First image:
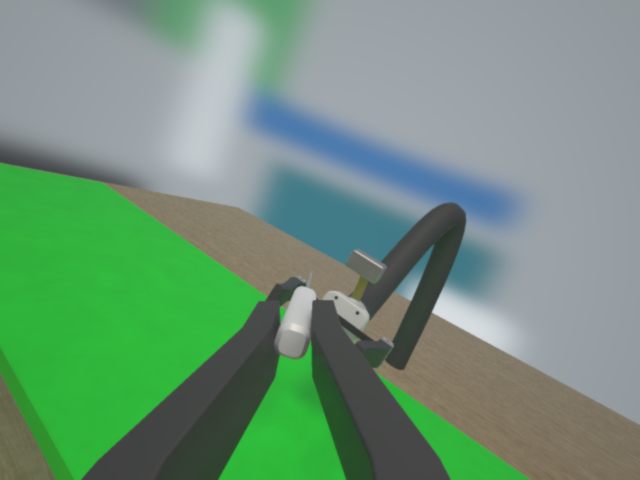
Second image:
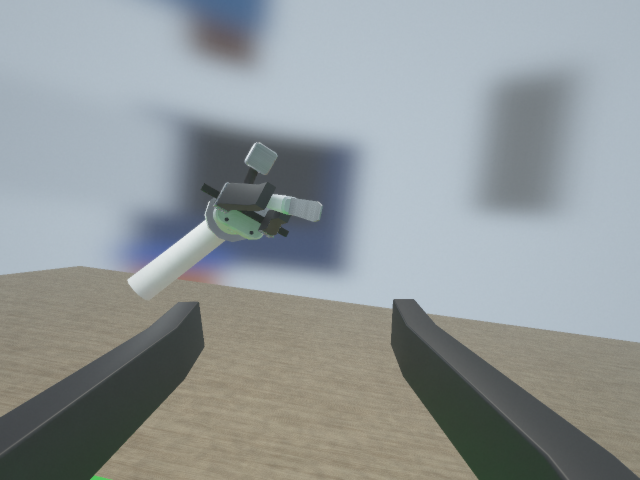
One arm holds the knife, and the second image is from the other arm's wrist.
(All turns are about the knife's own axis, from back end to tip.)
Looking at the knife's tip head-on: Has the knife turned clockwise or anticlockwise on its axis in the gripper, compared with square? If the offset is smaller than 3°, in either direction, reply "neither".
Anticlockwise
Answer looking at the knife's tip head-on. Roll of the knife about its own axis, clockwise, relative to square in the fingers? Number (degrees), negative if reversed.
-19
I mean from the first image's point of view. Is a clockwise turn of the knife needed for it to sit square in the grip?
No
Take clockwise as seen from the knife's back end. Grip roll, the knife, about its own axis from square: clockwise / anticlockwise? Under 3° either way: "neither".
Clockwise
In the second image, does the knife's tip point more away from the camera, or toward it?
Toward
